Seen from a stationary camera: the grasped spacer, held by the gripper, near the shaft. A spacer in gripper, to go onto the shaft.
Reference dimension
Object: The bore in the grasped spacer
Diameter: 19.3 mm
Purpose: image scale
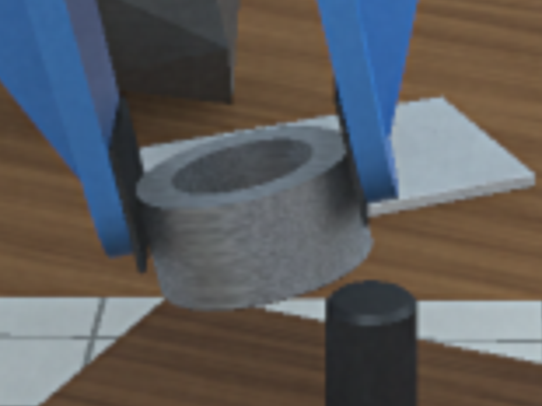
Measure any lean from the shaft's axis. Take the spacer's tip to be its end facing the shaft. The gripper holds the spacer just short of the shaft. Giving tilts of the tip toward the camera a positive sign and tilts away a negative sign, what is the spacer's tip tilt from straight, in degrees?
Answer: +5°

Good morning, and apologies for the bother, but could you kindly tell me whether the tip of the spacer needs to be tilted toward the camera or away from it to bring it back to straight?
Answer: Away

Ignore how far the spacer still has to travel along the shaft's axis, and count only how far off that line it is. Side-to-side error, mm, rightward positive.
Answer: -13.9 mm

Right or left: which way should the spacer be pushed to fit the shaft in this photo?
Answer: It should be pushed to the right.

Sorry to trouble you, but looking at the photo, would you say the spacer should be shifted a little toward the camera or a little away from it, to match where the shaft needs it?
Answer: toward

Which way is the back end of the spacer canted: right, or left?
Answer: It's canted left.

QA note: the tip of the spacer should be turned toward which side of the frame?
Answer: Left

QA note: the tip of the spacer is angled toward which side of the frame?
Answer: Right
